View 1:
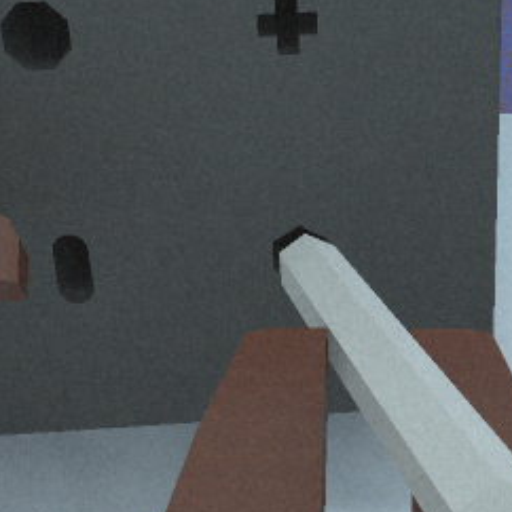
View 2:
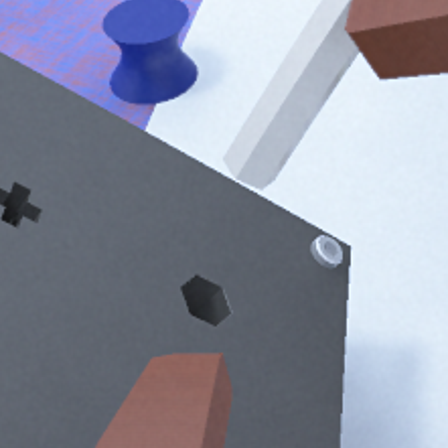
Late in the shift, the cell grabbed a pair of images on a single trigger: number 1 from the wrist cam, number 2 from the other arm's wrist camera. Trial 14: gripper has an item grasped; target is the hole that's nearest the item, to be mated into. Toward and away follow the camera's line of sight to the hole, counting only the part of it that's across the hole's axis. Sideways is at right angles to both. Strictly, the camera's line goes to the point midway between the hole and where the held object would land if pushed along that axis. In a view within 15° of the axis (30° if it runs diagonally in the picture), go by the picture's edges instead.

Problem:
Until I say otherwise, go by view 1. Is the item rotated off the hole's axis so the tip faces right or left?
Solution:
left
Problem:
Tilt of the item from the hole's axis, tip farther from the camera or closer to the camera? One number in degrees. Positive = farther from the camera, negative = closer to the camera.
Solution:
7
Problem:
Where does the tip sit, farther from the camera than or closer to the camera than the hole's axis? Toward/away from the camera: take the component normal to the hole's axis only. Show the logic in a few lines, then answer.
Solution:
View 1: tip at (308, 265), hole at (301, 256)
View 2: tip at (248, 170), hole at (206, 300)
Let g be the gap along the axis, d the offset away from view 1's camera, and s the offset to the right in view 1
s ≈ 0.7 mm
In view 1 it looks 1.0 mm out along the axis: 0.39 g + 0.92 d - 0.01 s = 1.0
In view 2 it looks 14.5 mm out along the axis: 0.73 g + 0.33 d + 0.6 s = 14.5
Solving: g = 23.2 mm, d = -8.8 mm
=> closer
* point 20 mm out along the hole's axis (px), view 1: (307, 323)
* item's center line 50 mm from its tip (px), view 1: (434, 437)
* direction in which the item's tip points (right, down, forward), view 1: [-0.23, -0.36, 0.91]
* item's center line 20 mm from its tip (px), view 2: (330, 41)
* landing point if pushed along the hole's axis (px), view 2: (153, 271)
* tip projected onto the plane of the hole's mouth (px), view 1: (300, 193)
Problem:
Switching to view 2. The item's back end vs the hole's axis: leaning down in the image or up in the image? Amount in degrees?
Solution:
up, 11°
